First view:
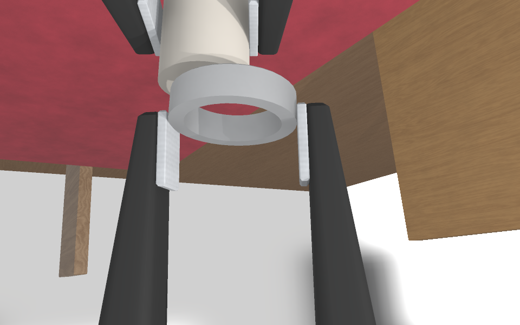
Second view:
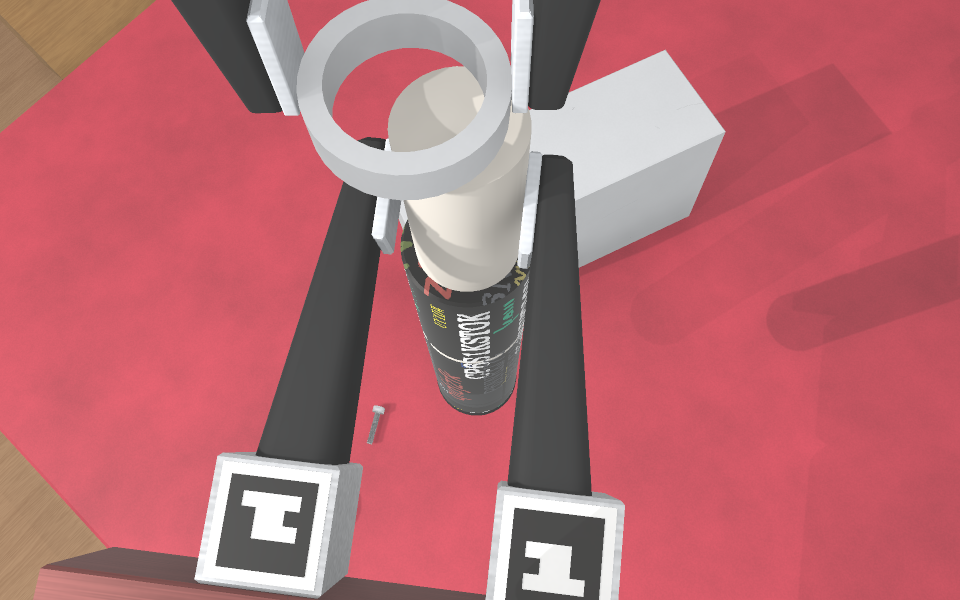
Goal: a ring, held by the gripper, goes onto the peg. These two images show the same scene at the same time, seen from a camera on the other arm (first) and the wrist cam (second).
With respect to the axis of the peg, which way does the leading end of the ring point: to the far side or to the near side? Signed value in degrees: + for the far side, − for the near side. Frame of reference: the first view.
1

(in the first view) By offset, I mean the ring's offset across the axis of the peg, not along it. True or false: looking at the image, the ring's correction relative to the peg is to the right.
False

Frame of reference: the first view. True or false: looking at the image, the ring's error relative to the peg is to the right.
True

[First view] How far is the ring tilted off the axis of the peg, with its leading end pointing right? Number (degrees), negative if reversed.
1

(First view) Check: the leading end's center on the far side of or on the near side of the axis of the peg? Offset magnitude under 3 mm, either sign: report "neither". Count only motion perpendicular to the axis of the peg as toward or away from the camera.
neither
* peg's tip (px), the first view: [204, 85]
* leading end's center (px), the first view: [234, 96]
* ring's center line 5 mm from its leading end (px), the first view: [233, 116]
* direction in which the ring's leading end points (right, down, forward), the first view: [0.01, -0.96, 0.29]
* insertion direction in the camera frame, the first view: [-0.01, -0.96, 0.28]
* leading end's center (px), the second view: [409, 111]
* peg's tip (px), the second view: [459, 125]
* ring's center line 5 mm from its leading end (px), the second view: [406, 88]
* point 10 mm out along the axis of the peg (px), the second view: [456, 80]
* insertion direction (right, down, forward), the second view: [0.01, 0.34, 0.94]
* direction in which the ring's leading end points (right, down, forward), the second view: [-0.01, 0.33, 0.94]
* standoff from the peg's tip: 2.9 mm
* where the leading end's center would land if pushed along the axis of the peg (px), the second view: [411, 123]
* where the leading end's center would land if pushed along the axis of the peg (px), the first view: [234, 84]
